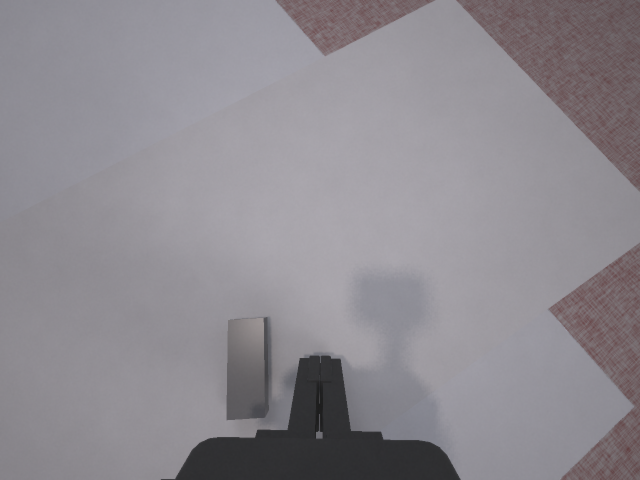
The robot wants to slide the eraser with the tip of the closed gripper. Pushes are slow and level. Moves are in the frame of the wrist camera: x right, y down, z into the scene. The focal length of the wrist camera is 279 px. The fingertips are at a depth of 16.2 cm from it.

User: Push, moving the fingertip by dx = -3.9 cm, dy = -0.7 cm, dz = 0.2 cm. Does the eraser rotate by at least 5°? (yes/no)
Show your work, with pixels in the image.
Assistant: The push goes from (319, 377) to (253, 364).
In the image, it goes mostly left.
The center of mass is at (248, 364).
The push's line passes through the center of mass.
Pushing left, through the center of mass, slides it with almost no turn.
Answer: no
